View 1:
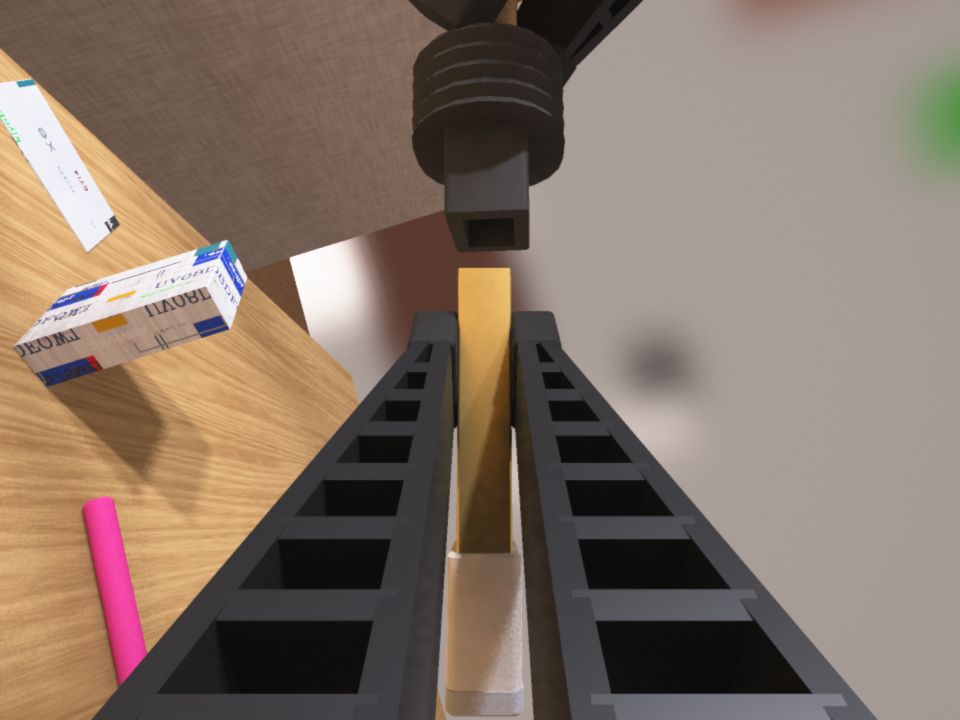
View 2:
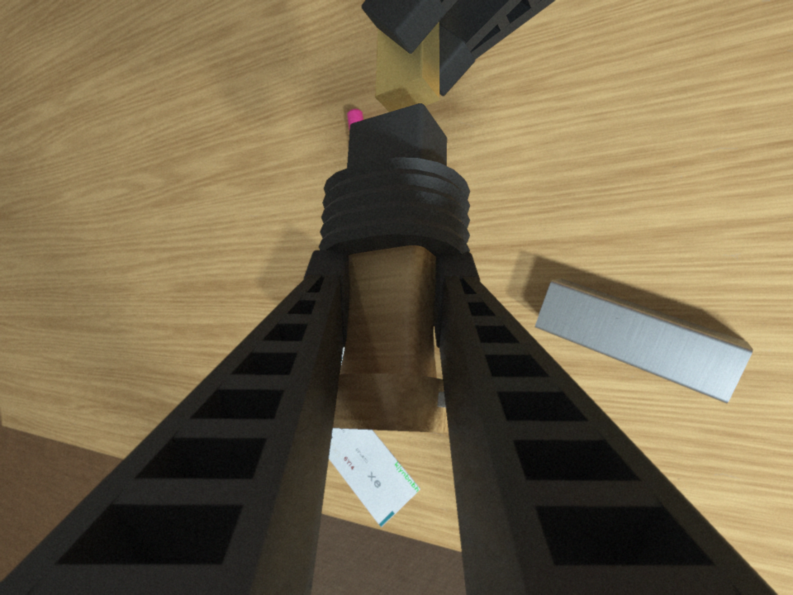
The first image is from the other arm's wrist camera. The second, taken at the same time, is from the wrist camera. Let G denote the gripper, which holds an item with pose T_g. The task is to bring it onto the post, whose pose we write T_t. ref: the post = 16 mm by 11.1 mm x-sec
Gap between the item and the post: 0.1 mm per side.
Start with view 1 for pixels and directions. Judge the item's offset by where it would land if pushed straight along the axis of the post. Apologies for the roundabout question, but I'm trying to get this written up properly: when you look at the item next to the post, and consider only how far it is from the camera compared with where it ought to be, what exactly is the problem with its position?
It's too far from the camera
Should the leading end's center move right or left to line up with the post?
Left
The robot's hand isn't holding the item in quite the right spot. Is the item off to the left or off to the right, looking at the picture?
It's off to the right.
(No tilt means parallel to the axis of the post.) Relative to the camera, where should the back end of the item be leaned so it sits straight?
Toward the camera
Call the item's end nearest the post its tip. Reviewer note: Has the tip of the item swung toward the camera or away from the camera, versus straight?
The tip has swung 2° toward the camera.
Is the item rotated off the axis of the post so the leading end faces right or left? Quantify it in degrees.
0°
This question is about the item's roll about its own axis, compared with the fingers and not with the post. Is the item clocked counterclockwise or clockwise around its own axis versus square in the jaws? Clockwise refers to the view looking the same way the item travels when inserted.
Counterclockwise
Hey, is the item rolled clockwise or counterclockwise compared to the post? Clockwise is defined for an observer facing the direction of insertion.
Clockwise
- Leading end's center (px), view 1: [489, 233]
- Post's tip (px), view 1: [484, 278]
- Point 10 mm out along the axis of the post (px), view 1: [484, 236]
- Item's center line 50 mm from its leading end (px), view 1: [488, 39]
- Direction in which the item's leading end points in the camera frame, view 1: [0.01, 0.99, -0.17]
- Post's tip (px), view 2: [407, 98]
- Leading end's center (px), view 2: [399, 131]
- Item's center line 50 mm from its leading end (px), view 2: [391, 299]
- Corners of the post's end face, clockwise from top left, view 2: [374, 96], [422, 76], [440, 100], [394, 117]
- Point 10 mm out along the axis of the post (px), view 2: [406, 127]
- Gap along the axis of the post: 11.3 mm
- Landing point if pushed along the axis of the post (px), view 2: [399, 97]
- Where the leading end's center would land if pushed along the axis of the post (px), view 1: [490, 281]
